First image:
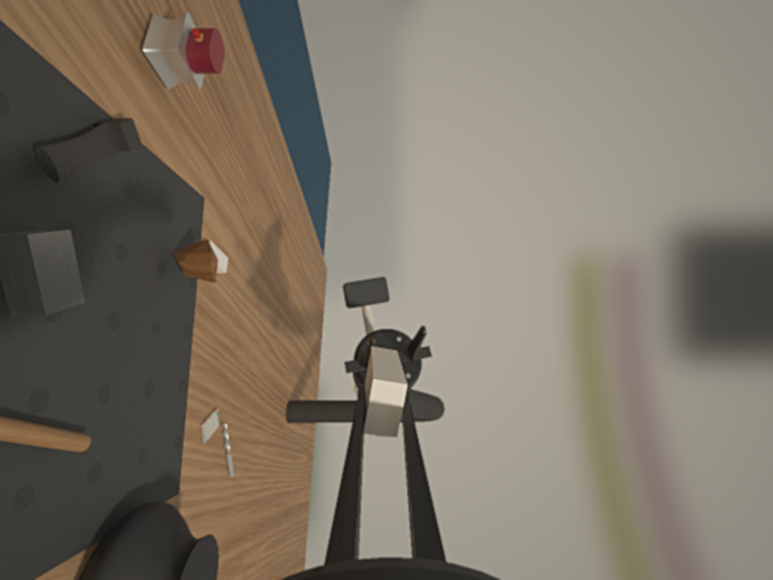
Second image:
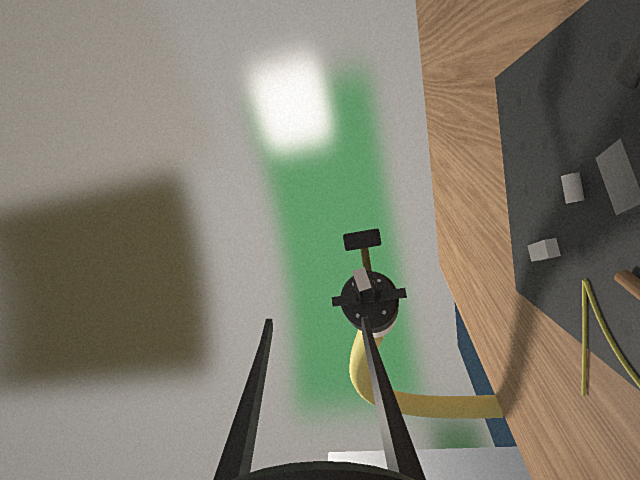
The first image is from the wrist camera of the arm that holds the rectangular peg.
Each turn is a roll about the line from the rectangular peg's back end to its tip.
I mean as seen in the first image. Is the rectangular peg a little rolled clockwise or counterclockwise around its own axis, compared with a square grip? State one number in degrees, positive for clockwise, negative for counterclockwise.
+11
